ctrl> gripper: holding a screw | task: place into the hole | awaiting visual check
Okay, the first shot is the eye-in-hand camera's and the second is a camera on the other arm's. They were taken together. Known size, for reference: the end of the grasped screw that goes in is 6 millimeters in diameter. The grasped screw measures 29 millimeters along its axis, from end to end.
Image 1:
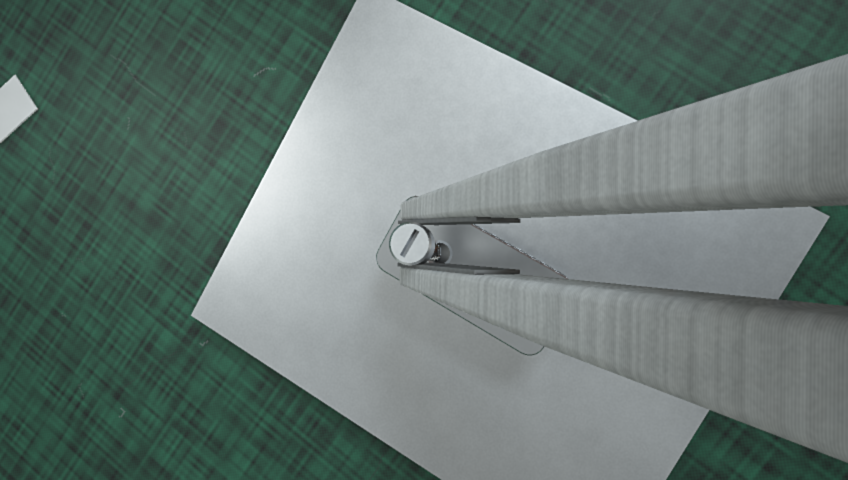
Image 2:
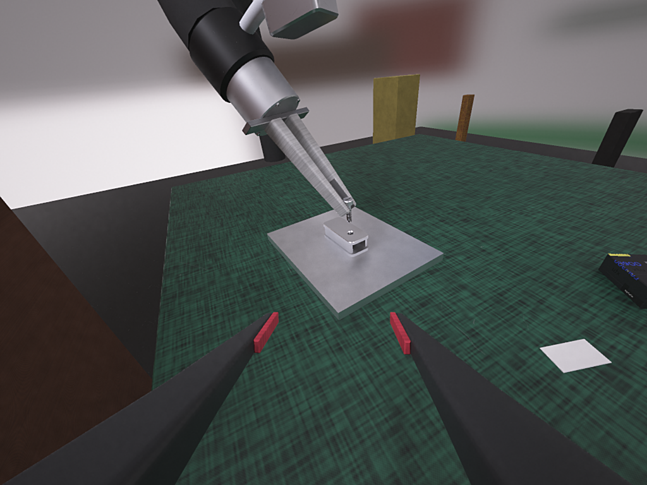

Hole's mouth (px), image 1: (439, 253)
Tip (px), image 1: (432, 251)
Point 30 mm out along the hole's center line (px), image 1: (422, 255)
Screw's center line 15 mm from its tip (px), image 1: (421, 247)
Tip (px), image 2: (349, 221)
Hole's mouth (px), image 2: (350, 232)
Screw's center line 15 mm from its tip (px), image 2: (348, 210)
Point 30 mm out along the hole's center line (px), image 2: (349, 210)
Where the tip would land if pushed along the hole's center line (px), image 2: (349, 233)
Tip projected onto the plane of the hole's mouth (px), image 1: (440, 250)

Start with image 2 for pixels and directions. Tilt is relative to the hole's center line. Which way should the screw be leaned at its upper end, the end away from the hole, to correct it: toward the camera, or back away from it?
Back away from it

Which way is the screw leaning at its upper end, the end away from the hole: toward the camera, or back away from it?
Toward the camera

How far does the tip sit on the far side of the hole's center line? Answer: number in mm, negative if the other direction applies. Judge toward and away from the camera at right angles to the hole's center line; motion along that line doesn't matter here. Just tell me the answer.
-1
